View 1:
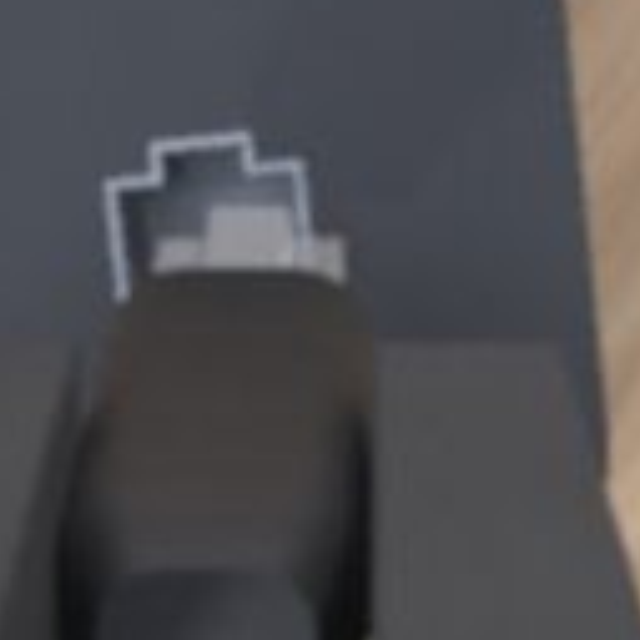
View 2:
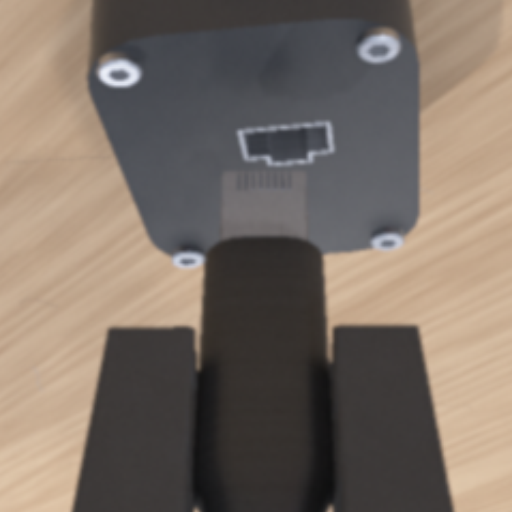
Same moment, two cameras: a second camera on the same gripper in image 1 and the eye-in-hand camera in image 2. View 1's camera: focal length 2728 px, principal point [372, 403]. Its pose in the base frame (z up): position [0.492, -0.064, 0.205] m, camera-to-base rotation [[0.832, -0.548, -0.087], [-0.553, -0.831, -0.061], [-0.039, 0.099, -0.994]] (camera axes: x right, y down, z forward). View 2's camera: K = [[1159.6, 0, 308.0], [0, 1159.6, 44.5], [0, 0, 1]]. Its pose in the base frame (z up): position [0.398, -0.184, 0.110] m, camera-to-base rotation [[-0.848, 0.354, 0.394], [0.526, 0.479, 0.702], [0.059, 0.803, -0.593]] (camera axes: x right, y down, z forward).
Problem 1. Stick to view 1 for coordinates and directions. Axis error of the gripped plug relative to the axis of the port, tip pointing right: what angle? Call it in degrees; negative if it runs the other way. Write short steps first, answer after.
Tip at [252, 285]
50 mm back along its center line: [209, 630]
If it were straight, that would be at [163, 346]
The difference has a component of 39.4 px right
At about 21.25 px/mm, that's 39.4 / 21.25 = 1.9 mm
Its back end leans asin(1.9 / 50) = 2° that way, so its tip points left
Answer: -2
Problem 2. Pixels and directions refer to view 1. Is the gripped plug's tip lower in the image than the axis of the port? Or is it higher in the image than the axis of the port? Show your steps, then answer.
Tip at [252, 285], port at [210, 232]
Gap along the axis ≈ 9.3 mm
Pushed straight in, it lands at [263, 278]
Its miss has a component of 45.5 px down in the image
Scale that way ≈ 14.74 px/mm
Offset = 45.5 / 14.74 = 3.1 mm
Answer: lower
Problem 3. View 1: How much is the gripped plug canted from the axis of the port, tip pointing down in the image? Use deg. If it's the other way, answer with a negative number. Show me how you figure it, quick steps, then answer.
Tip at [252, 285]
50 mm back along its center line: [209, 630]
If it were straight, that would be at [163, 346]
The difference has a component of 289.4 px down in the image
At about 21.15 px/mm, that's 289.4 / 21.15 = 13.7 mm
Its back end leans asin(13.7 / 50) = 16° that way, so its tip points up in the image
Answer: -16
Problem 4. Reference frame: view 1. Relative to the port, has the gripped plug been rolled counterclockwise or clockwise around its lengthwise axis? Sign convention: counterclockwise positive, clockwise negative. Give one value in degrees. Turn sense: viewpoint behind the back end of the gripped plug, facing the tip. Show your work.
Across its tip, its midline runs from [162, 285] to [342, 285]
Matched to the port, that would run from [163, 295] to [341, 276]
So it's rolled about 7° clockwise
Answer: -7
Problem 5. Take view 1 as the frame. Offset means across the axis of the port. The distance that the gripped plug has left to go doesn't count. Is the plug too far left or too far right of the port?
right
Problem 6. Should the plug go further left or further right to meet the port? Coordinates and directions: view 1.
left
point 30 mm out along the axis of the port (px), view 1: [158, 251]
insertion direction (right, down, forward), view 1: [0.04, -0.10, 0.99]
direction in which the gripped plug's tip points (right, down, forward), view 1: [0.00, -0.37, 0.93]
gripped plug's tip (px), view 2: [264, 186]
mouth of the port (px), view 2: [286, 141]
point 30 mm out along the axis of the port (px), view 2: [297, 335]
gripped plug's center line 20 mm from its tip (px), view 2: [264, 298]
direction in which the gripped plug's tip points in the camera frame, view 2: [-0.03, -0.61, 0.79]
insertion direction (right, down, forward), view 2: [-0.06, -0.80, 0.59]
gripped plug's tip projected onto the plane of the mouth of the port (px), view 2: [262, 130]
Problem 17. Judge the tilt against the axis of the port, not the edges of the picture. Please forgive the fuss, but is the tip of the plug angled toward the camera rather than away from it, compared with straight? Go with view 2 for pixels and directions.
No
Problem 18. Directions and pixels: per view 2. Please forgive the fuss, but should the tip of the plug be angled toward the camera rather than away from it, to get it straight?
Yes
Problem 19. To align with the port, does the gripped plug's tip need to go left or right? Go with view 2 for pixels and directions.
right
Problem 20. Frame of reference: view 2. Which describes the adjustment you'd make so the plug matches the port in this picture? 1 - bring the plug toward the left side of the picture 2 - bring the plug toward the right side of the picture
2
